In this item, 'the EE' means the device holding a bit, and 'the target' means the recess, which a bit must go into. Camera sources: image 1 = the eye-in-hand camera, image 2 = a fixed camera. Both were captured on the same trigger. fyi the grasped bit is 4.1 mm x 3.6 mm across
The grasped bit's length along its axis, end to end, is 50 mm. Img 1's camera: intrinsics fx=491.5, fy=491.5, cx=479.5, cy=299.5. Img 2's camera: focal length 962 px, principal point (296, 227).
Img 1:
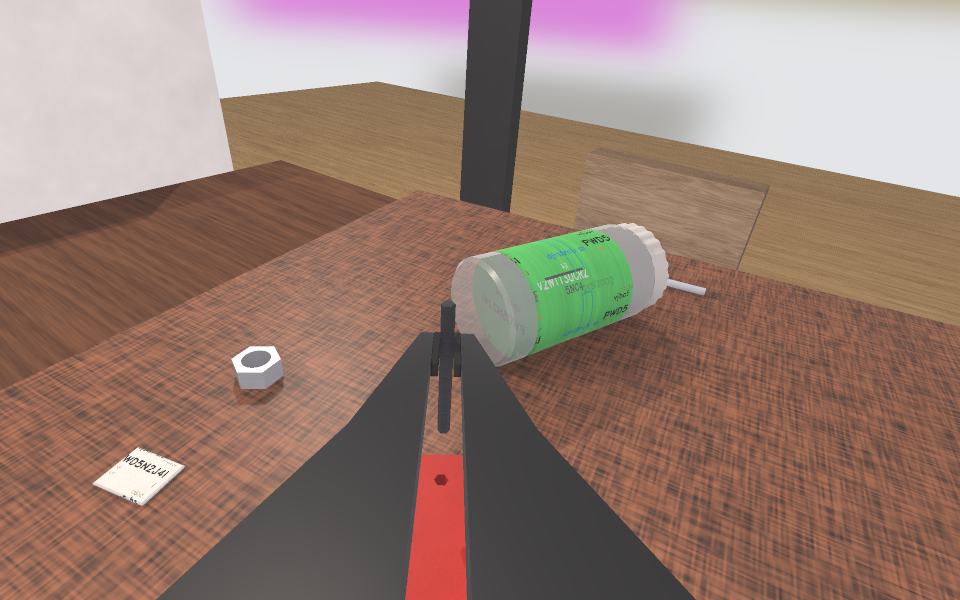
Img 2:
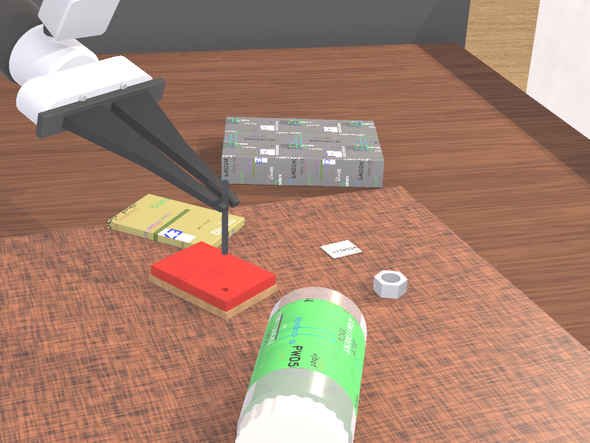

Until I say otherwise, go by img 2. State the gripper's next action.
It's lined up and straight, so push it straight in.

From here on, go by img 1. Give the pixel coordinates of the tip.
(443, 430)

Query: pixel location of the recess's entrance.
(441, 479)

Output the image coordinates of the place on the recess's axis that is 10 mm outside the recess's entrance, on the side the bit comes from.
(442, 460)

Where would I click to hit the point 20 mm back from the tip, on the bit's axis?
(445, 384)

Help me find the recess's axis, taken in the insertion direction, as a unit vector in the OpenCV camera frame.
[-0.07, 0.85, 0.52]

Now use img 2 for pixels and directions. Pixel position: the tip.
(224, 253)

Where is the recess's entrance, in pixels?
(224, 289)

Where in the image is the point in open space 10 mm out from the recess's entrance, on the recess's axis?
(224, 275)

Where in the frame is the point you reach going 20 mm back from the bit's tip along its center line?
(225, 225)

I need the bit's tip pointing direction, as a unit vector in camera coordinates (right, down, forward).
[-0.04, 0.89, 0.45]

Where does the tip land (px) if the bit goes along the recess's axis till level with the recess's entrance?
(224, 289)

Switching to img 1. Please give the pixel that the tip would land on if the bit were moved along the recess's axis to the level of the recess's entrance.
(441, 480)
